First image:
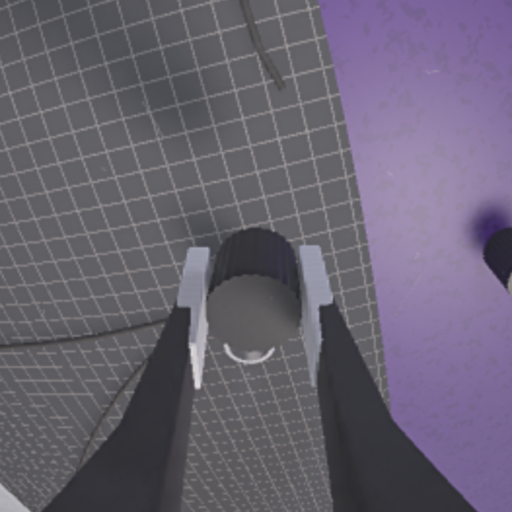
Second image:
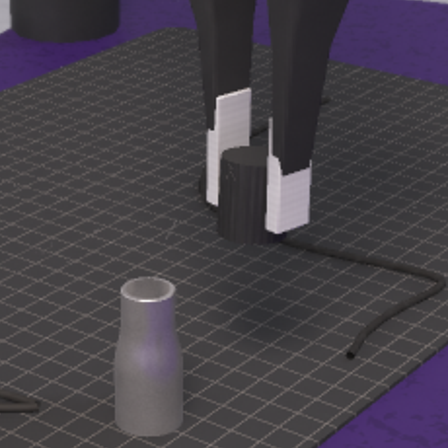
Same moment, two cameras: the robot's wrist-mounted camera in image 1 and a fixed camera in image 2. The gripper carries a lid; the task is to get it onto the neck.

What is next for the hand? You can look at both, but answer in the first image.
Tilt the lid's rear end 2° to the right and 5° away from the viewer, pivoting on its leading end. Shift the lid 2.4 mm to the left and 42.7 mm away from the viewer. Then guide it straight on.
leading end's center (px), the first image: (256, 263)
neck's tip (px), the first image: (249, 346)
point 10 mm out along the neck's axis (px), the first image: (249, 366)
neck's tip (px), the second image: (148, 288)
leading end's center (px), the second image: (251, 233)
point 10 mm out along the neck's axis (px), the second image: (148, 261)
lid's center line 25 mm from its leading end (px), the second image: (256, 161)
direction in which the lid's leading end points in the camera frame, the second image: [-0.03, 0.91, 0.40]
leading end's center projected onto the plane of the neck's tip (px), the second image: (251, 256)
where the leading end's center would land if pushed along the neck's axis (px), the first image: (256, 248)

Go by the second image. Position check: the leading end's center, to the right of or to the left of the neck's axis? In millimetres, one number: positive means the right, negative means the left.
34.1

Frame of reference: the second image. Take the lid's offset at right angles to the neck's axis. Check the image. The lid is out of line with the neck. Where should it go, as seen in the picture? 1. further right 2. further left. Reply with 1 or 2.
2

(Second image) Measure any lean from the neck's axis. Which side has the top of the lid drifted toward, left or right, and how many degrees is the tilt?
Right, 2°

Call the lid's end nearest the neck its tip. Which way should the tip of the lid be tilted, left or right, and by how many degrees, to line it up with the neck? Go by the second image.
Right, 2 degrees
